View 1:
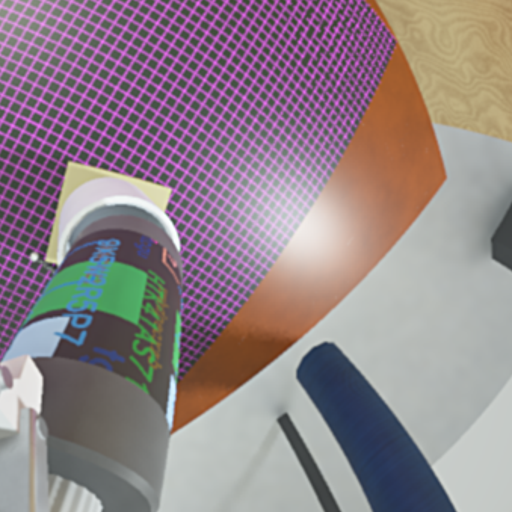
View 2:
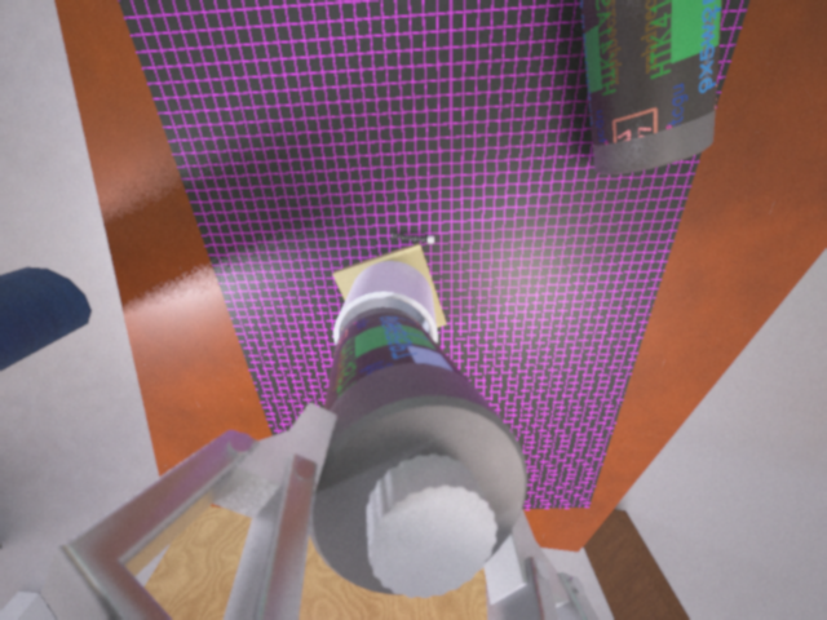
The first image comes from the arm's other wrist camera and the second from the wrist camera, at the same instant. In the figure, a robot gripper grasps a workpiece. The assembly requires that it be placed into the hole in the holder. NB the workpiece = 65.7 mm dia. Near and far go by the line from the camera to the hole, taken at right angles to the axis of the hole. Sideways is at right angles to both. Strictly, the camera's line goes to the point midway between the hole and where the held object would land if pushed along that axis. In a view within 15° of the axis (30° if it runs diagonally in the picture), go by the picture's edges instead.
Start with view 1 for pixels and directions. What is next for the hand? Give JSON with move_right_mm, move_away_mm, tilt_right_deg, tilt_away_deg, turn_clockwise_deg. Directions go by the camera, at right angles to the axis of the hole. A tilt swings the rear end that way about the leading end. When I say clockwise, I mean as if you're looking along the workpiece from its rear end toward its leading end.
{"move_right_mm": -1.3, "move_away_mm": 0.0, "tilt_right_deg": 18, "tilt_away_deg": 0, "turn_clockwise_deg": 0}

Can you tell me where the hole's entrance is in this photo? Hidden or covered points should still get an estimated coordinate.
(119, 257)

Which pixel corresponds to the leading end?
(125, 266)

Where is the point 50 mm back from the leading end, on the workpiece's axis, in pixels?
(109, 320)

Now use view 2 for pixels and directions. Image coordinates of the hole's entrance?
(385, 339)

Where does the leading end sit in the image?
(383, 352)

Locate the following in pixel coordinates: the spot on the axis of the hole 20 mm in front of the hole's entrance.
(383, 354)

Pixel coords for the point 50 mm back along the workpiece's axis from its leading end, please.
(391, 381)

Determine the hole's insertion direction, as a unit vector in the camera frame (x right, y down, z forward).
[0.00, -0.45, 0.89]

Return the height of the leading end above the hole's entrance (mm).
15.6 mm

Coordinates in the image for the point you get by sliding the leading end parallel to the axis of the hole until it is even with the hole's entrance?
(384, 340)

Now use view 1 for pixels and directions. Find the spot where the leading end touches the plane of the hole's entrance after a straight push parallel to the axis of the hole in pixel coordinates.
(121, 256)

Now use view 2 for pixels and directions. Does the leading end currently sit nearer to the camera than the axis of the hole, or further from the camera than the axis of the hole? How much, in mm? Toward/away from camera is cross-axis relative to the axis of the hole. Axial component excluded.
Further, 1.2 mm
